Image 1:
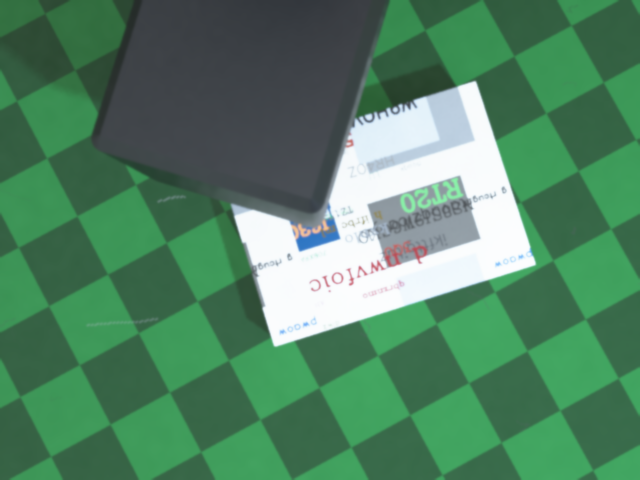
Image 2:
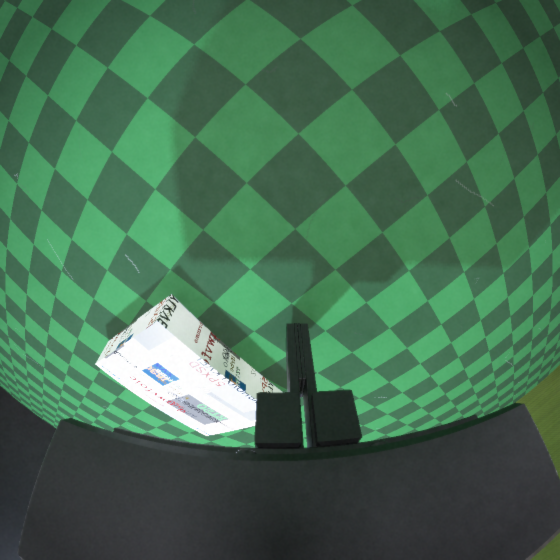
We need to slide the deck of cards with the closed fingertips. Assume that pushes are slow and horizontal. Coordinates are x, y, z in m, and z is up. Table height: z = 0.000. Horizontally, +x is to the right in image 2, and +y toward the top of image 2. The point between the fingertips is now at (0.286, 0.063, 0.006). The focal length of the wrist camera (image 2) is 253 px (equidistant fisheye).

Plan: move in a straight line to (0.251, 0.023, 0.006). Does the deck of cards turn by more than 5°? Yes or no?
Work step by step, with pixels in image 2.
The push goes from (296, 333) to (233, 381).
In image 2, it goes mostly left.
The center of mass is at (190, 383). Projected to the push's height, it's at (192, 378).
The push's line passes below the center of mass.
Pushing left, below the center of mass, turns it clockwise.
Answer: Yes
